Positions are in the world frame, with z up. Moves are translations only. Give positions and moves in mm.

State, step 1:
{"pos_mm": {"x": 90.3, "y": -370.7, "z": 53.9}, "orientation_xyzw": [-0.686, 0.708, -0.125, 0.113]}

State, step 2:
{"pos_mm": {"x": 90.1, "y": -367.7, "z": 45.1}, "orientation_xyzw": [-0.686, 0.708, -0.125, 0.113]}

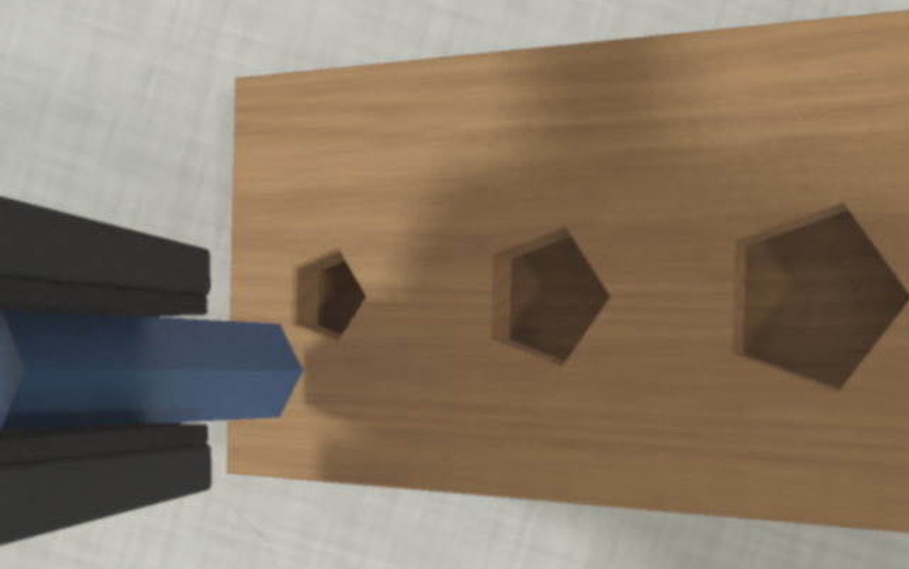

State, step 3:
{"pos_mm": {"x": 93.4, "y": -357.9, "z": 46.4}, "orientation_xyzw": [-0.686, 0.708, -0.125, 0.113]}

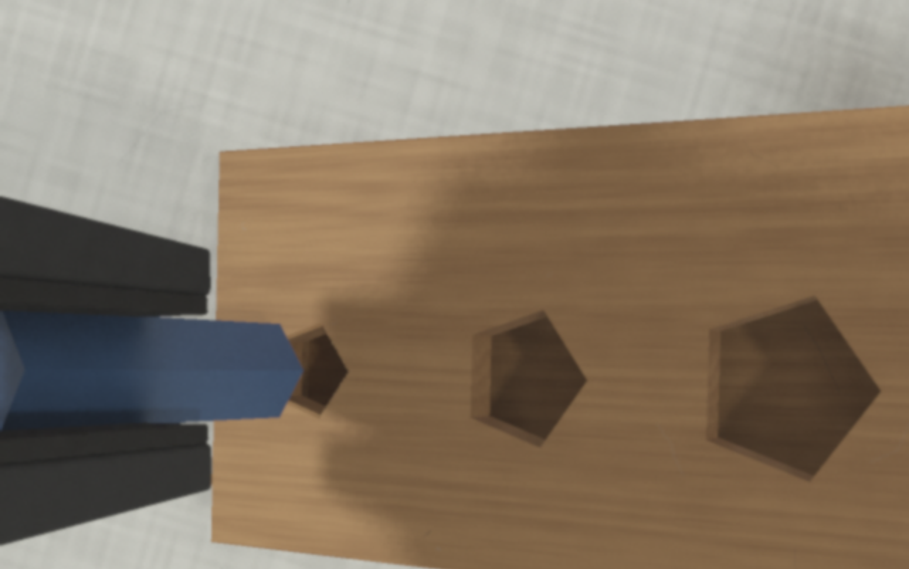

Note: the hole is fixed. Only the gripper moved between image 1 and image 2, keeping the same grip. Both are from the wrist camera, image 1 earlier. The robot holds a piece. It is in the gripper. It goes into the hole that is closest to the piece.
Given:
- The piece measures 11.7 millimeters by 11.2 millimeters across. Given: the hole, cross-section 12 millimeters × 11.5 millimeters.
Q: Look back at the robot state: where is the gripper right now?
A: {"x": 93.4, "y": -357.9, "z": 46.4}

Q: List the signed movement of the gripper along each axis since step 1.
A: {"x": 3.1, "y": 12.8, "z": -7.5}
